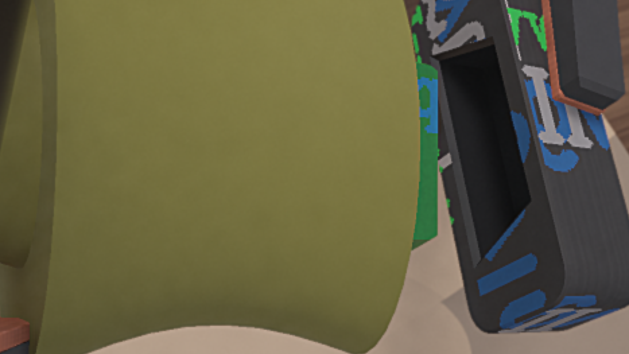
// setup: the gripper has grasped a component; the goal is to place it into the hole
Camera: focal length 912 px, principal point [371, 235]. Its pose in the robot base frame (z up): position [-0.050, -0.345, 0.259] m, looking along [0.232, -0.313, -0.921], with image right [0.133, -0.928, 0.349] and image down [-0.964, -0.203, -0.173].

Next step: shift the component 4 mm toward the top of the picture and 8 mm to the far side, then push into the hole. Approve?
Not yet. Turn the component 20° counterclockwise, as seen from its rear end. Then make that move, and guide it straight in.
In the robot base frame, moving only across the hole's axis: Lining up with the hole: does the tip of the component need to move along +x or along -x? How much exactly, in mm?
6 mm +x
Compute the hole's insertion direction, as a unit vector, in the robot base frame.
[0.20, -0.95, -0.22]
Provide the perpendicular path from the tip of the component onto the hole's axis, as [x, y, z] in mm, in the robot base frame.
[5.6, 2.5, -5.9]
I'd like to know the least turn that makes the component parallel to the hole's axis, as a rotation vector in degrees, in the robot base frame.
[0, 0, -1]
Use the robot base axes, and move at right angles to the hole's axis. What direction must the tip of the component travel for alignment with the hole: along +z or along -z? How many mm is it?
6 mm -z
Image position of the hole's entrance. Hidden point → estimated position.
[480, 138]
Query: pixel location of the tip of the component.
[417, 156]
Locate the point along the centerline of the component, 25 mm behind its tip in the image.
[261, 144]
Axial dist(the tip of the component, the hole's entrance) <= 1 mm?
no
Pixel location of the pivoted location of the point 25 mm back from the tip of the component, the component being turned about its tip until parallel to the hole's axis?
[260, 140]
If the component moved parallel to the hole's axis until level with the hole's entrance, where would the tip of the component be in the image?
[508, 165]
